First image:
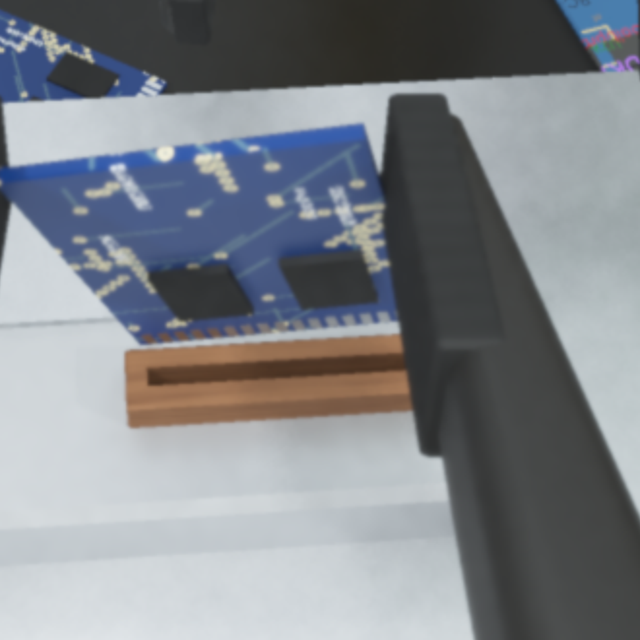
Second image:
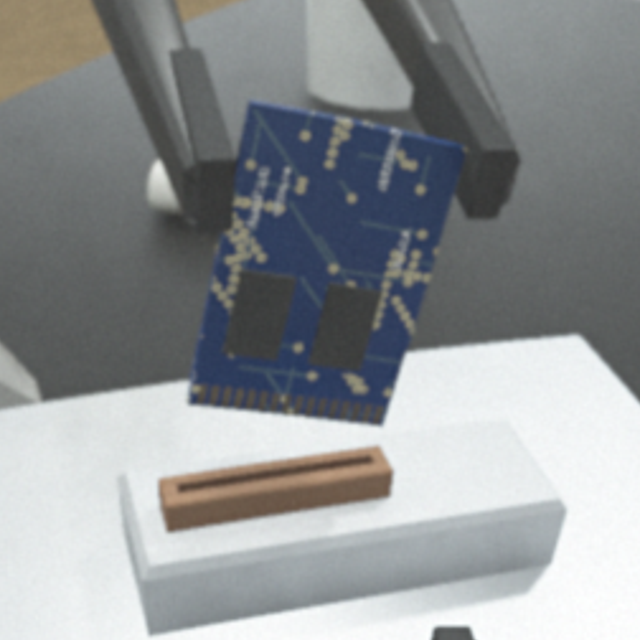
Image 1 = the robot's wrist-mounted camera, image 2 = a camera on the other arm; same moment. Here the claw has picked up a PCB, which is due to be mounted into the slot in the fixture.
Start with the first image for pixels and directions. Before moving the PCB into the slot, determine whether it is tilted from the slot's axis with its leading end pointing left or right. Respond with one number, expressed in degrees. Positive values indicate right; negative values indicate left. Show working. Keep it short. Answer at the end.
Leading end at [277, 326]
30 mm back along its center line: [221, 232]
If it were straight, that would be at [291, 191]
The difference has a component of 64.5 px left
At about 9.95 px/mm, that's 64.5 / 9.95 = 6.5 mm
Its tail end leans asin(6.5 / 30) = 13° that way, so its leading end points right
Answer: 13
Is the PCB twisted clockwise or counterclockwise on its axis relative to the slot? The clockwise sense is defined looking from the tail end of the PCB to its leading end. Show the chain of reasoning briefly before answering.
Across its leading end, its midline runs from [140, 339] to [419, 313]
Matched to the slot, that would run from [141, 348] to [418, 304]
So it's rolled about 4° clockwise
Answer: clockwise
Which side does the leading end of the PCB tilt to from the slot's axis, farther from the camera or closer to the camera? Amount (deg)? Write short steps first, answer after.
Leading end at [277, 326]
30 mm back along its center line: [221, 232]
If it were straight, that would be at [291, 191]
The difference has a component of 43.2 px closer to the camera
At about 8.54 px/mm, that's 43.2 / 8.54 = 5.1 mm
Its tail end leans asin(5.1 / 30) = 10° that way, so its leading end points farther from the camera
Answer: 10° farther
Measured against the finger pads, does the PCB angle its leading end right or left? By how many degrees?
14° right
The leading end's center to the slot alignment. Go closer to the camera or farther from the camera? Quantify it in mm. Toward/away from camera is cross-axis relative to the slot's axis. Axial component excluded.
0.4 mm farther
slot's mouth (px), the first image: [284, 368]
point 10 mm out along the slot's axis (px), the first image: [288, 332]
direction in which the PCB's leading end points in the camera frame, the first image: [0.24, 0.49, 0.84]
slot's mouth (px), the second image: [277, 473]
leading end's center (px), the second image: [287, 414]
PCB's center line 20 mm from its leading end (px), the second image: [316, 301]
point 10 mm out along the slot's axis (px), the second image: [278, 425]
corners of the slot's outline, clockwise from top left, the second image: [175, 484], [370, 454], [375, 463], [178, 493]
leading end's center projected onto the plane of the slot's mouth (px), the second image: [285, 471]
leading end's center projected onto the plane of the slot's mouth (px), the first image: [273, 370]
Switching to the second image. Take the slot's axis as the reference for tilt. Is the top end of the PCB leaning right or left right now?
Right
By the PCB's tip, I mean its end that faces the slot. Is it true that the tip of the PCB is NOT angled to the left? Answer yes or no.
no
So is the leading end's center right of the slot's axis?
yes
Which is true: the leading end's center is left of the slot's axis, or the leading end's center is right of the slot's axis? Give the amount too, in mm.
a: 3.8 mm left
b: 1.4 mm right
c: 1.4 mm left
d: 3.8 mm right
b
